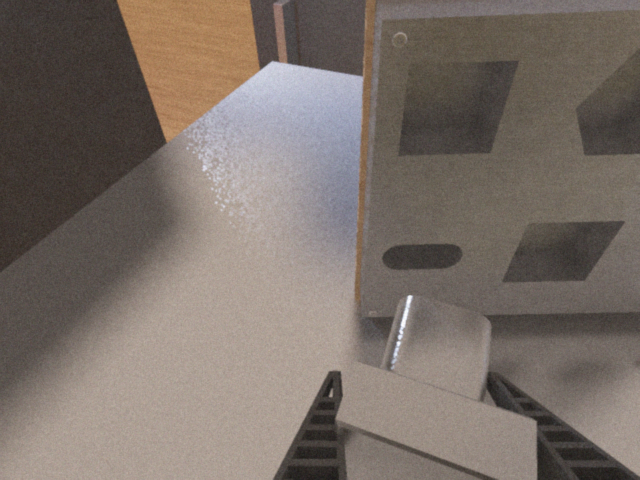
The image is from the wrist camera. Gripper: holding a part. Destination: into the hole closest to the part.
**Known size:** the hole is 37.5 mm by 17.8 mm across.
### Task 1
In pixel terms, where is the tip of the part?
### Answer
(443, 314)

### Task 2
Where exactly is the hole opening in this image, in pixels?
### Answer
(422, 257)

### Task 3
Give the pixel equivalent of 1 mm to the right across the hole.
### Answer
2.2

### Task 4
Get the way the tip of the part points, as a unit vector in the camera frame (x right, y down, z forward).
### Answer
[0.34, -0.67, 0.66]

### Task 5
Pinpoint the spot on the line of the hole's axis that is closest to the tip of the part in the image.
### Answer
(437, 322)

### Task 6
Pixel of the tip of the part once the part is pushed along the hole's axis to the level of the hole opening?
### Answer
(427, 248)

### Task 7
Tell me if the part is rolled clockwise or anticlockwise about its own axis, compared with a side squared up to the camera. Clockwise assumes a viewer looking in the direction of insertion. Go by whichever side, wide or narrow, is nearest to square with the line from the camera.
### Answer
clockwise

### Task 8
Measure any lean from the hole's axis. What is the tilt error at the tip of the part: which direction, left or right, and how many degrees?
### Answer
Right, 19°

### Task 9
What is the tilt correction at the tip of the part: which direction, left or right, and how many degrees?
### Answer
Left, 19°

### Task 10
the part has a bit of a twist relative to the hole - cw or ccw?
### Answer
cw

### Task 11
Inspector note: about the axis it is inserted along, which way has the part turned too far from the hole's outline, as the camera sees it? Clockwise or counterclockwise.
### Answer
clockwise

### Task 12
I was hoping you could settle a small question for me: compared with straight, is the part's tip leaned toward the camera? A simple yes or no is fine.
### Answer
No

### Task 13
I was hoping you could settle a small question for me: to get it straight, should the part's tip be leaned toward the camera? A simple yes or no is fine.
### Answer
Yes

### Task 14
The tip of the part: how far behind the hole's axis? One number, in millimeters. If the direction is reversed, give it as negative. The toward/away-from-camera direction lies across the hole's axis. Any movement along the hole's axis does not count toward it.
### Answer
-5.4

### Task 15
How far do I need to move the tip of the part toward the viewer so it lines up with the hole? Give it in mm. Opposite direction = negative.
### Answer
-5.4

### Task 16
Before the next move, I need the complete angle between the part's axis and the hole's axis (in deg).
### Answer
20 degrees
